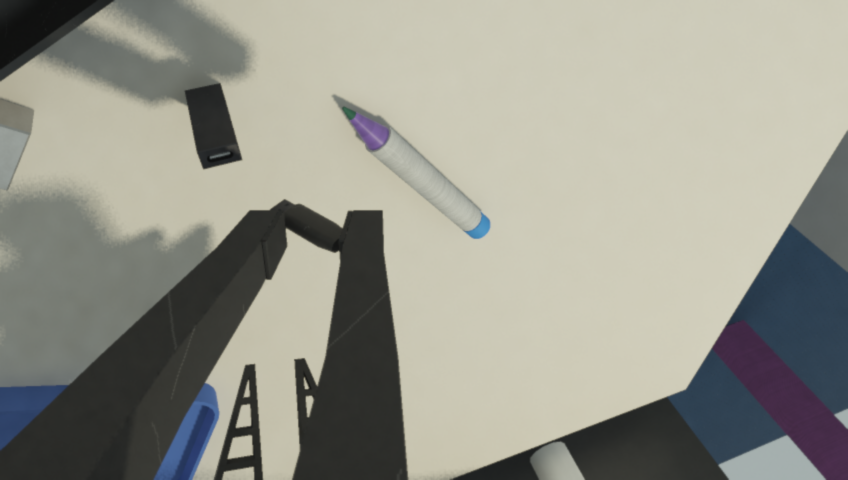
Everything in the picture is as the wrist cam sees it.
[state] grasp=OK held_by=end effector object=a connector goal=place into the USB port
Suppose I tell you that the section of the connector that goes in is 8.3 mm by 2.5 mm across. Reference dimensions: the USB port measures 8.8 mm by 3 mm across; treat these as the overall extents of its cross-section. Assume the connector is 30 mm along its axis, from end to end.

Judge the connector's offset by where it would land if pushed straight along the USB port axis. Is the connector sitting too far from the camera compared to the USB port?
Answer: Yes
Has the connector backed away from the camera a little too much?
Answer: Yes
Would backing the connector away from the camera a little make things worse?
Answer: Yes
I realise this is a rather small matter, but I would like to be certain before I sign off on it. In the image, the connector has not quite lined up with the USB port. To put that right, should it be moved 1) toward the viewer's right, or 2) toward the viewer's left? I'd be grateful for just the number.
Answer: 2
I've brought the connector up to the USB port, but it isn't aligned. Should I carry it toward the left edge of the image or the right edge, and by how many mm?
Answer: The left edge, 13.6 mm
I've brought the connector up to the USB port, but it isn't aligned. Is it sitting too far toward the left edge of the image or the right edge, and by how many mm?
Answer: The right edge, 13.6 mm
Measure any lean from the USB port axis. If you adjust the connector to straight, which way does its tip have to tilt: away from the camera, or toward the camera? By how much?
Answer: Toward the camera, 2 degrees
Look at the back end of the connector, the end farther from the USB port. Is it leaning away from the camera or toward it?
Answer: Toward it
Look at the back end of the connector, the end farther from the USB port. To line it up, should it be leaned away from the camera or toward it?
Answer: Away
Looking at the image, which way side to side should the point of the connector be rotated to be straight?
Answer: Right
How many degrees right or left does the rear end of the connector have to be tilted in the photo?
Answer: 31° left.
